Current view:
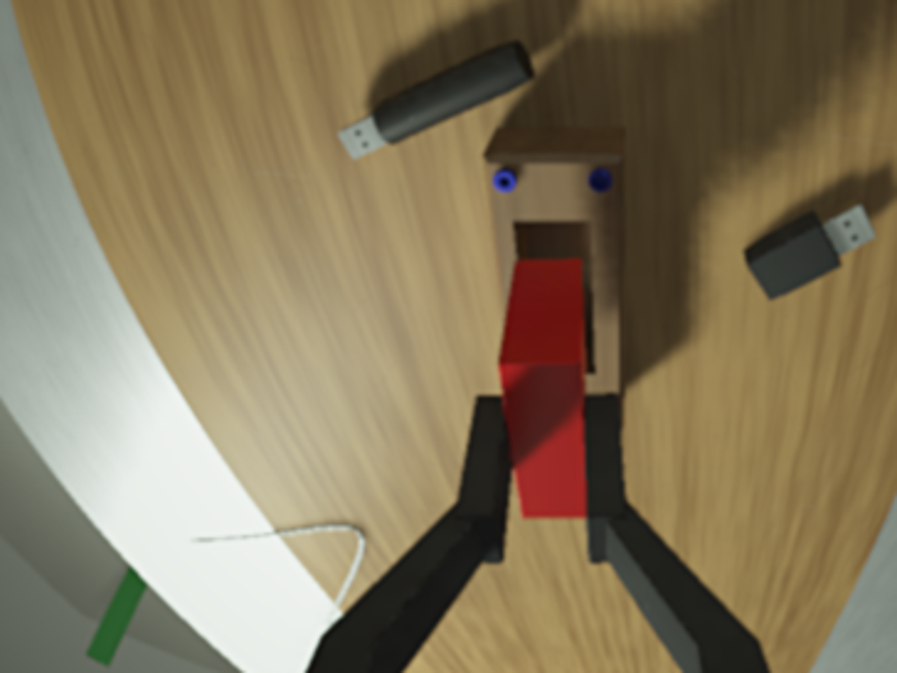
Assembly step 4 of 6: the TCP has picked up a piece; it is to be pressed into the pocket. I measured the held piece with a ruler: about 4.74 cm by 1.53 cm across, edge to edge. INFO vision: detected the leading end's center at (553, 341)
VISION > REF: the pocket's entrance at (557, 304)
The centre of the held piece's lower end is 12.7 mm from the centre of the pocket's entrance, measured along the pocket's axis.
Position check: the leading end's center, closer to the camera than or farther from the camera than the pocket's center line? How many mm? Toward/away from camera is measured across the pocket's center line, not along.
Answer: farther, 1.6 mm
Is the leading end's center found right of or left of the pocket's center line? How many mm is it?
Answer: right, 0.7 mm
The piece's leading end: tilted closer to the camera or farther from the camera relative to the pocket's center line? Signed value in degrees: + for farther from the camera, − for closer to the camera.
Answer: 5
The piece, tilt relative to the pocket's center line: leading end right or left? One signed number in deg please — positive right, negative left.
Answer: -4
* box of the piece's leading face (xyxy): [514, 258, 587, 410]
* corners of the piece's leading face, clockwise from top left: (514, 260), (581, 258), (587, 409), (530, 410)
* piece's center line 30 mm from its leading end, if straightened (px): (537, 433)
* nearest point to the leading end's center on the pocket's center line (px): (551, 336)
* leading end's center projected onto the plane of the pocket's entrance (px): (559, 309)
